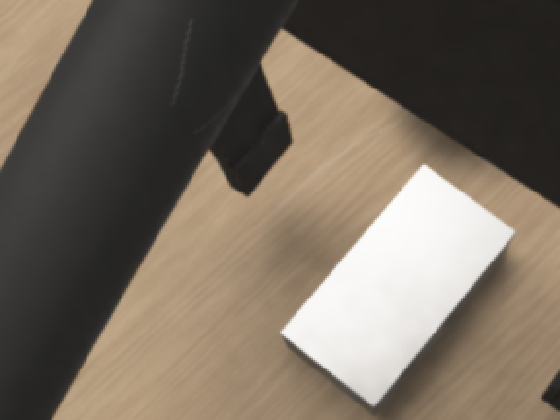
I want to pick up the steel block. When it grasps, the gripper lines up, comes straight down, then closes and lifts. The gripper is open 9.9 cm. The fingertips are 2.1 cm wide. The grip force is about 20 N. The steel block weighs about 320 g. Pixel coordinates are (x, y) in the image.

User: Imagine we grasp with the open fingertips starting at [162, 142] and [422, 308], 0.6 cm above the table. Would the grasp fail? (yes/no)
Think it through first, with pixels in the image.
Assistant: Way in: a finger hits the steel block at [449, 272].
Answer: yes
